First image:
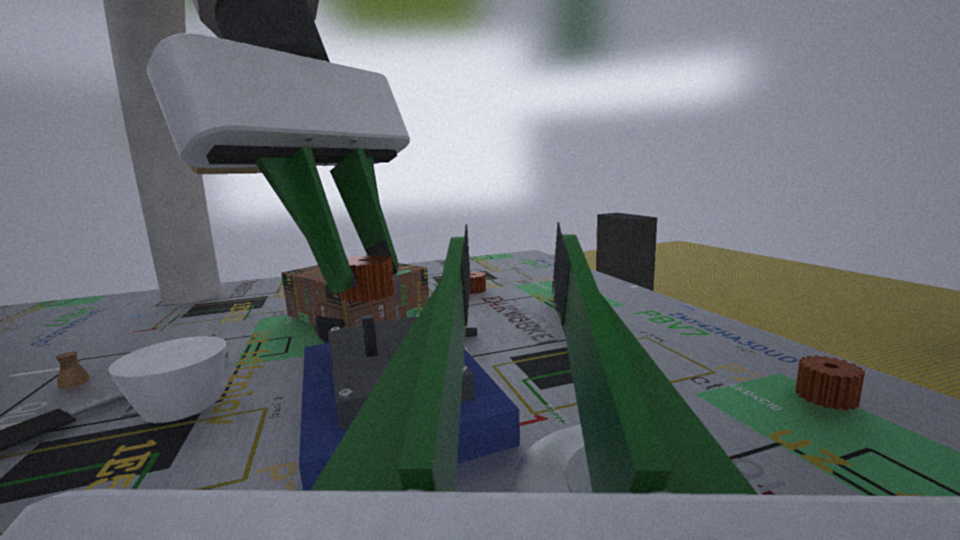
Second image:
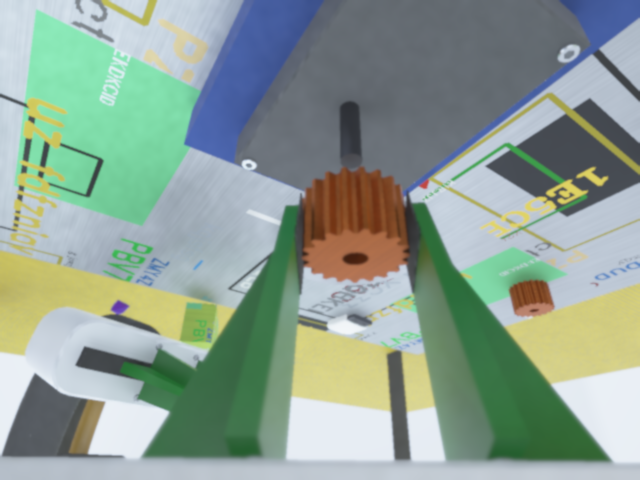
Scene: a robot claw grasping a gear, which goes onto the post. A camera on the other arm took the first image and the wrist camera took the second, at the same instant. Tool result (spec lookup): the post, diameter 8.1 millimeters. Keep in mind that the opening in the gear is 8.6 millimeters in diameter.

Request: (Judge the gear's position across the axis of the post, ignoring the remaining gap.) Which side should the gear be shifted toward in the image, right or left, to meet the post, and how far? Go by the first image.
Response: Left, 1.5 mm
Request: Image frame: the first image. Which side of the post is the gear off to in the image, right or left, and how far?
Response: Right, 1.5 mm
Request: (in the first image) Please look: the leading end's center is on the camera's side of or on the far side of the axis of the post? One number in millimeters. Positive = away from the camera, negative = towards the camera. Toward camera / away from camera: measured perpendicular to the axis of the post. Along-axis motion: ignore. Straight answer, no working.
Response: -1.7
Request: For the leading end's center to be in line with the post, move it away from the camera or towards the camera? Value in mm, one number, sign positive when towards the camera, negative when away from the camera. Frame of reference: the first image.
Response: -1.7
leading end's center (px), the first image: x=367, y=294
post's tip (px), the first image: x=367, y=316
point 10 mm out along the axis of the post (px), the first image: x=366, y=302
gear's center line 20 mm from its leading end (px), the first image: x=364, y=265
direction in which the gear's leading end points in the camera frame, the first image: [0.04, 0.97, 0.22]
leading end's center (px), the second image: x=352, y=199
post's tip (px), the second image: x=351, y=161
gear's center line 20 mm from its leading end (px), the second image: x=355, y=249
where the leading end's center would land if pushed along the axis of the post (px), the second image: x=351, y=165
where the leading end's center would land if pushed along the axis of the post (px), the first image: x=370, y=317
